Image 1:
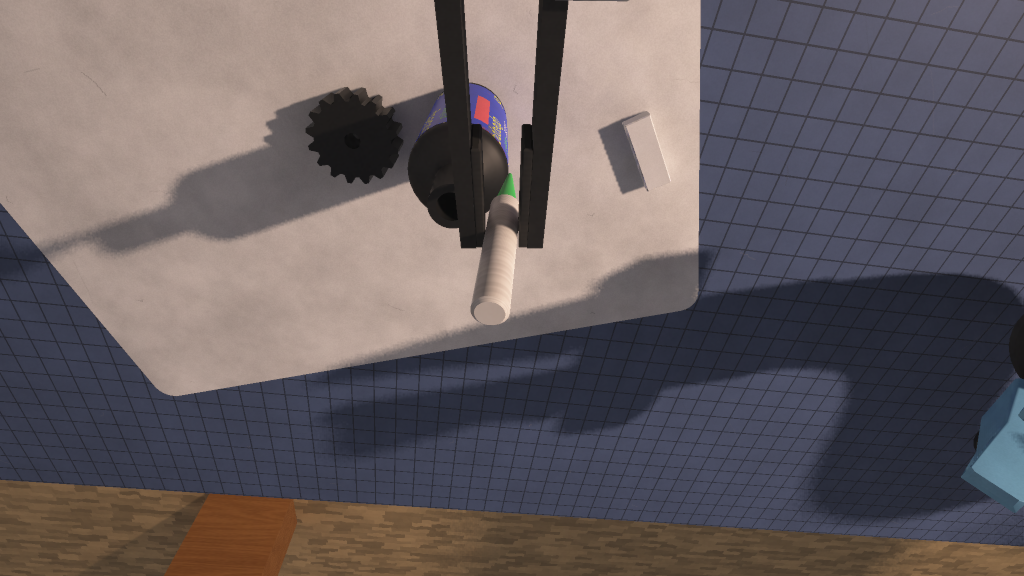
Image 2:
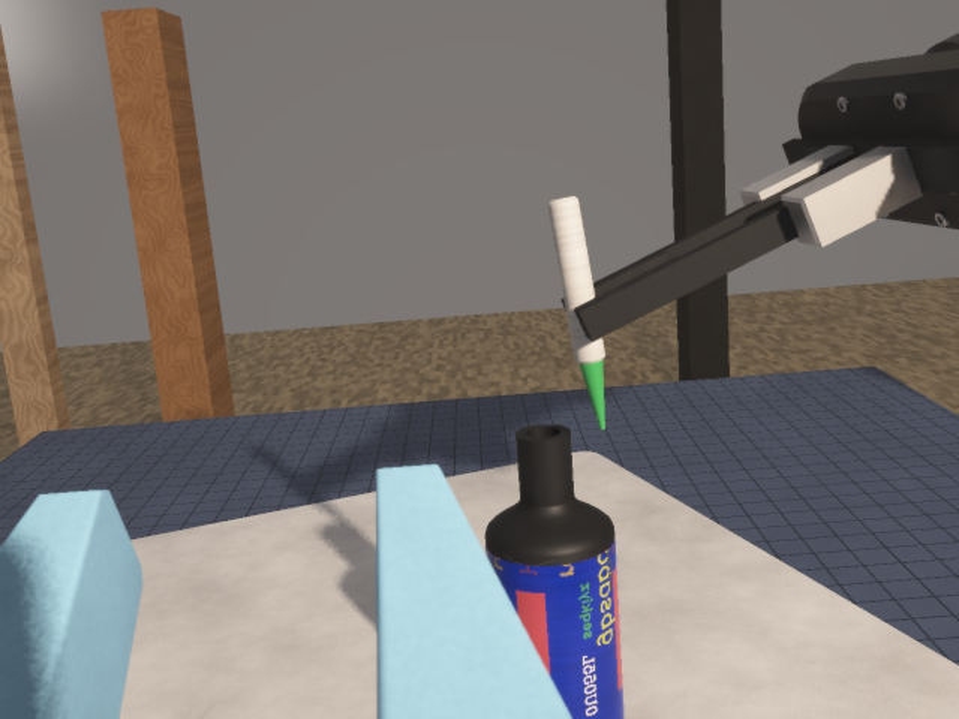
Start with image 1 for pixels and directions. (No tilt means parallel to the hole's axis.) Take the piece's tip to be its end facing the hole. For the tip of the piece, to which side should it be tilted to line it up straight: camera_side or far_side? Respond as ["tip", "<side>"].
["tip", "far_side"]

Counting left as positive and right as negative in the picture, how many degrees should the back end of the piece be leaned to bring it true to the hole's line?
-4°

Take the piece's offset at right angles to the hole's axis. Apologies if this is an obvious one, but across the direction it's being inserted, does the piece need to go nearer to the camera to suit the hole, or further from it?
further

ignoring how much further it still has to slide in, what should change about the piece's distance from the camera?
make it farther

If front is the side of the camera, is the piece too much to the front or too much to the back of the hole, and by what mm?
Too much to the front, 17.3 mm.

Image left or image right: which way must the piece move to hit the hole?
Image left

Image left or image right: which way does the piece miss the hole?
Image right
